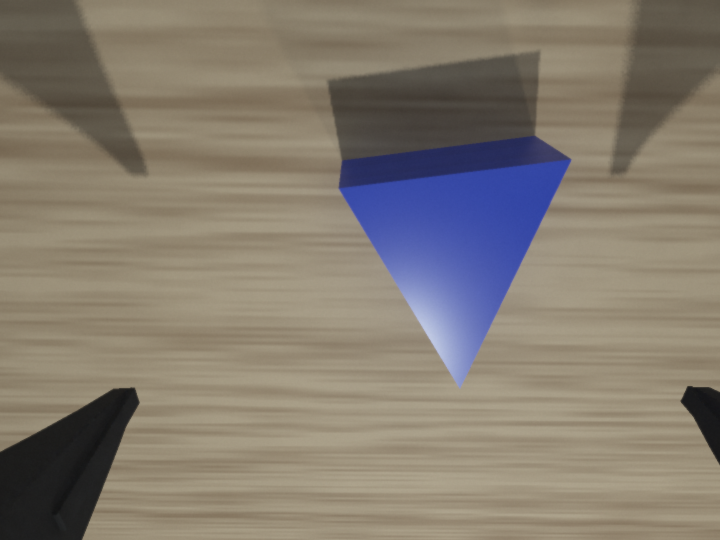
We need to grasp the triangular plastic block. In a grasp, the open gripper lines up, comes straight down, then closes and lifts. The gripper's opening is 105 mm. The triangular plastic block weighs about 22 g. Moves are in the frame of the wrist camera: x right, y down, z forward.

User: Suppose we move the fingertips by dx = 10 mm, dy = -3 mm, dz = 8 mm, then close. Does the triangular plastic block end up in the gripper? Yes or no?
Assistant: No

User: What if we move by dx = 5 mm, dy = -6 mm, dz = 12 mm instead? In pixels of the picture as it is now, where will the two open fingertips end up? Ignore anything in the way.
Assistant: (185, 352) and (665, 351)
